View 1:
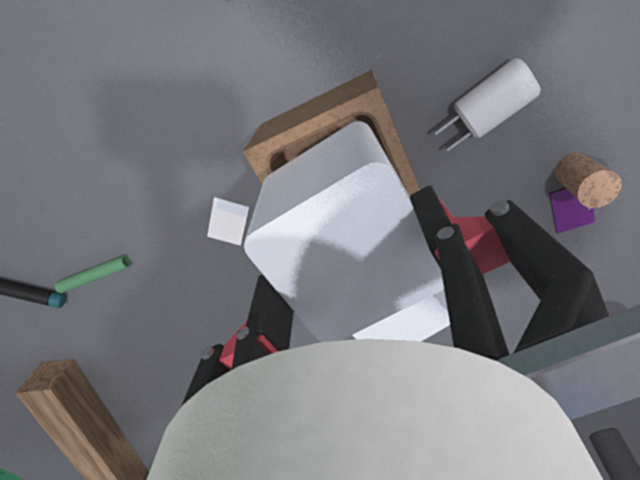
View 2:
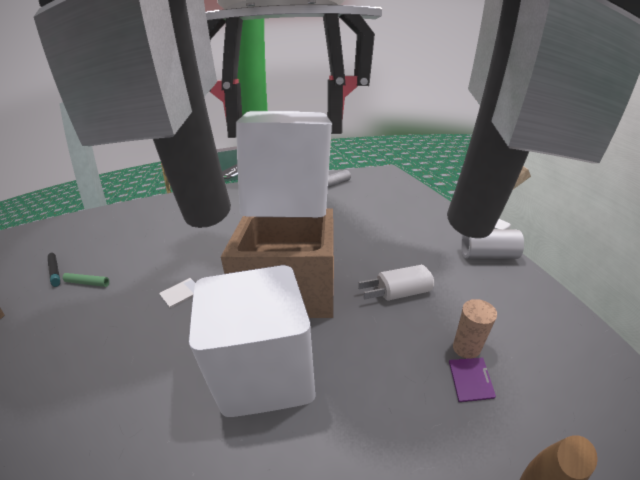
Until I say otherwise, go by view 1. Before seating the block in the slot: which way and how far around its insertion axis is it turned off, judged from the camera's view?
counterclockwise 6°
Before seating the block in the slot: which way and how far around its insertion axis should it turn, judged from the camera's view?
clockwise 6°
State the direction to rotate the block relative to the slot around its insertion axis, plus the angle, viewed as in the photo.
clockwise, 6°
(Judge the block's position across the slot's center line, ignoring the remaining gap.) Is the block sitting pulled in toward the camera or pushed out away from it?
Pulled in toward the camera, 2.6 mm.
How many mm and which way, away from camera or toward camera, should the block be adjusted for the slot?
2.6 mm away from the camera.
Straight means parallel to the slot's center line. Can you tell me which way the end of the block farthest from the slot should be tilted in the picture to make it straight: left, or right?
Left
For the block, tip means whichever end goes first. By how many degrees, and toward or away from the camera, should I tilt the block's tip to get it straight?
3 degrees, toward the camera.
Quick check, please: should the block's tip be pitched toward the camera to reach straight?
Yes
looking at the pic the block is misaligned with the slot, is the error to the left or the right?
to the right
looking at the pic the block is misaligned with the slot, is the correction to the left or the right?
to the left
